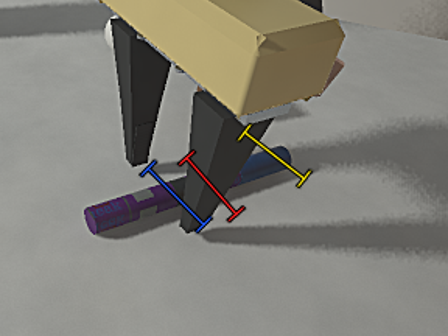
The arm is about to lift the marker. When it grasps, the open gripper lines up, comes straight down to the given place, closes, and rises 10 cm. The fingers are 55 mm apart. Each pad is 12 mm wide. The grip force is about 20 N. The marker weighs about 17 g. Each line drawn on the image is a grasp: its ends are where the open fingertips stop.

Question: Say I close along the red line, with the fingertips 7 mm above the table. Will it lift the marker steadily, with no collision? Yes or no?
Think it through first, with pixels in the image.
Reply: Open fingertips: (186, 158) and (236, 214)
Way in: clear.
The fingers overlap it by 9 mm from their tips.
Width at the pads: 15 mm
Once gripped, the pads press on it head-on.
Weight: about 17 g
Center of mass: (193, 186), 12 mm horizontally from the middle of where it's gripped
The pads can hold that.
Answer: Yes
